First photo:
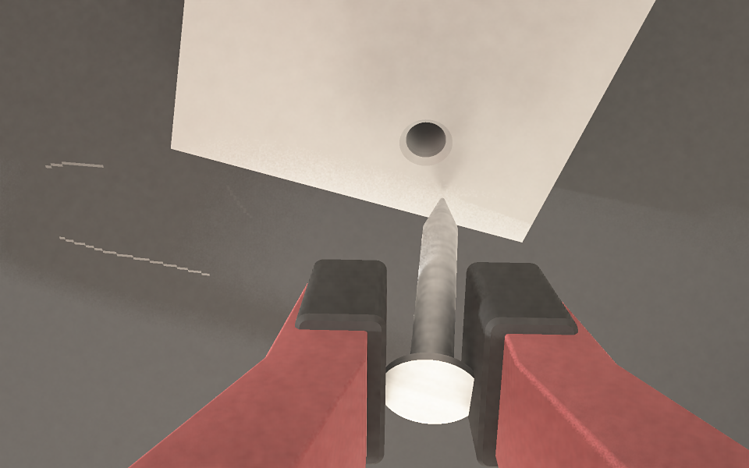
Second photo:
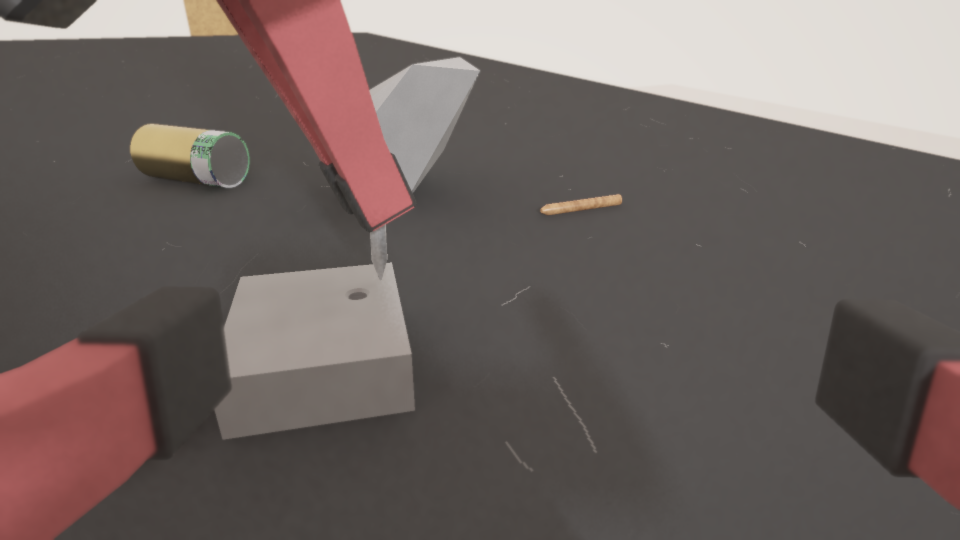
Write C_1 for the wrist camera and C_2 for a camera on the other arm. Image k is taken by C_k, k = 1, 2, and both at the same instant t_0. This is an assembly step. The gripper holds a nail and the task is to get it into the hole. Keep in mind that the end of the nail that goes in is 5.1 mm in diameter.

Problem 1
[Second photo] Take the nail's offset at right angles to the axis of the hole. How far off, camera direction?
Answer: 5.4 mm too far from the camera.
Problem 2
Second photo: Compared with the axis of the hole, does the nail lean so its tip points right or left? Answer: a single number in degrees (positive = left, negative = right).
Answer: 1.4
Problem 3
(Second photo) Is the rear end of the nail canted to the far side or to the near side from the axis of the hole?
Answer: near side
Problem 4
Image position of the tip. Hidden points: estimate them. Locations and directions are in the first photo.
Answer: [442, 199]
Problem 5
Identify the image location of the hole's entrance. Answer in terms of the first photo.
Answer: [425, 143]
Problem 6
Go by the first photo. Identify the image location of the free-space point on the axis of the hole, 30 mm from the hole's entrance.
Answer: [425, 277]
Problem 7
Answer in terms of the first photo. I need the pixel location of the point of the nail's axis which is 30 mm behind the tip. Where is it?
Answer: [432, 344]
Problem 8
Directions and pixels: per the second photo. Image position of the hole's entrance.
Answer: [357, 293]
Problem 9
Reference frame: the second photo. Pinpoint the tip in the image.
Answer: [380, 279]
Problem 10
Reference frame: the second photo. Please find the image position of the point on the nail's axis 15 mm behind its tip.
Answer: [378, 239]
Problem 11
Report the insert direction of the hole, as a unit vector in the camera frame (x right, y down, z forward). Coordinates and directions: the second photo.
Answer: [-0.01, 0.89, 0.45]
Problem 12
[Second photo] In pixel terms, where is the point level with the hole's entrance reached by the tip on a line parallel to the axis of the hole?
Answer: [380, 283]
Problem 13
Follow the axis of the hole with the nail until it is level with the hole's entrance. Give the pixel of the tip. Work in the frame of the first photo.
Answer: [442, 194]
